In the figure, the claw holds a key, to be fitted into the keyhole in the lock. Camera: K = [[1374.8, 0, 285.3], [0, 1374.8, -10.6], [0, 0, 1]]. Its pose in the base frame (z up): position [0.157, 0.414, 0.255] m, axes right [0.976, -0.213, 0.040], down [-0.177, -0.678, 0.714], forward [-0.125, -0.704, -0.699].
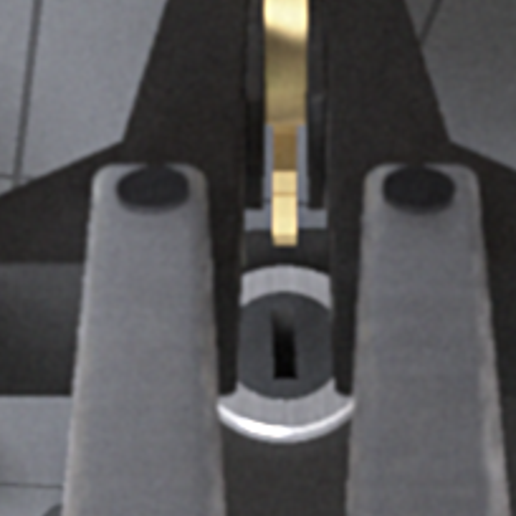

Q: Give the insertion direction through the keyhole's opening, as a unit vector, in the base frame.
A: [-0.21, -0.98, 0.00]
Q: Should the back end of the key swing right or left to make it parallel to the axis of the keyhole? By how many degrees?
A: 0°
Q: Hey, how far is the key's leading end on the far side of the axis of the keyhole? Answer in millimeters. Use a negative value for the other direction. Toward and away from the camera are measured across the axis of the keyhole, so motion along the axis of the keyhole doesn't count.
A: -3.3
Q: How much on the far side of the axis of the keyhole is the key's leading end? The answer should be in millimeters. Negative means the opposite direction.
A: -3.3
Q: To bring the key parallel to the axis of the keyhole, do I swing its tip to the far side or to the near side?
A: Far side
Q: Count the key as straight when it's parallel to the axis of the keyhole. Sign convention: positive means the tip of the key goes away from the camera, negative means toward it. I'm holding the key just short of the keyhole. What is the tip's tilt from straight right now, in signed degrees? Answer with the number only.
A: -3
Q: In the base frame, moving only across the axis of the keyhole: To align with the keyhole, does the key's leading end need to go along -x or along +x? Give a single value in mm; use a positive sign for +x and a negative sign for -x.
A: 0.1
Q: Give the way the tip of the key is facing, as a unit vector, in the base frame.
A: [-0.22, -0.97, 0.04]
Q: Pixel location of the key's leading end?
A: [284, 233]
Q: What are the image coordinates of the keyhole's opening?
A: [284, 344]
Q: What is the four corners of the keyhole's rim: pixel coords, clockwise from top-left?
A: [270, 310], [294, 309], [297, 379], [273, 380]
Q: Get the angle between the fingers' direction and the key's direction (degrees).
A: 73°
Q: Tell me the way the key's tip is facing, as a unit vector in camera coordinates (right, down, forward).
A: [0.00, 0.73, 0.68]
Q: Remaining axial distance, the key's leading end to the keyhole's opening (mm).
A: 28.0 mm
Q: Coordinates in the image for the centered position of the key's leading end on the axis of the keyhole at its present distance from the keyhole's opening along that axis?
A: [283, 207]
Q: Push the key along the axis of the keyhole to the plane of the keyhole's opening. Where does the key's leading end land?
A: [284, 368]
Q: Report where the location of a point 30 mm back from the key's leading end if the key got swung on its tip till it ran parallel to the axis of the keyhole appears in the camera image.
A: [284, 39]
